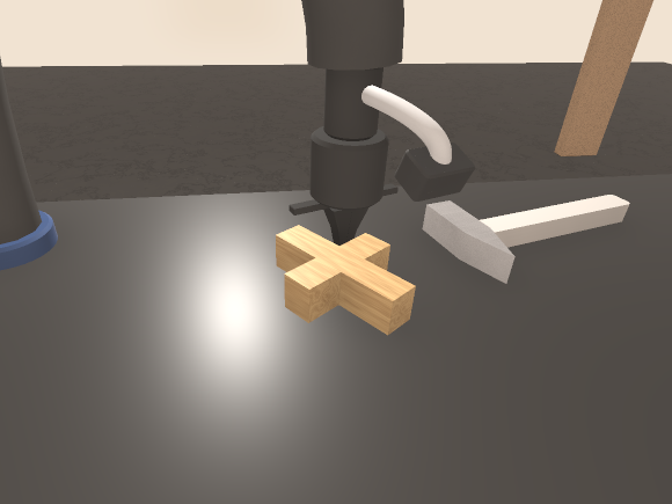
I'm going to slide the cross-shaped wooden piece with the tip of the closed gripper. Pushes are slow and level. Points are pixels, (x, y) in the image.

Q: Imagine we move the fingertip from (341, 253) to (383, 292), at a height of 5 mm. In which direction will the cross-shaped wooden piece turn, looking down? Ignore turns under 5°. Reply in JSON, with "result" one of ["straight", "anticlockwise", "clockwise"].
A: {"result": "clockwise"}
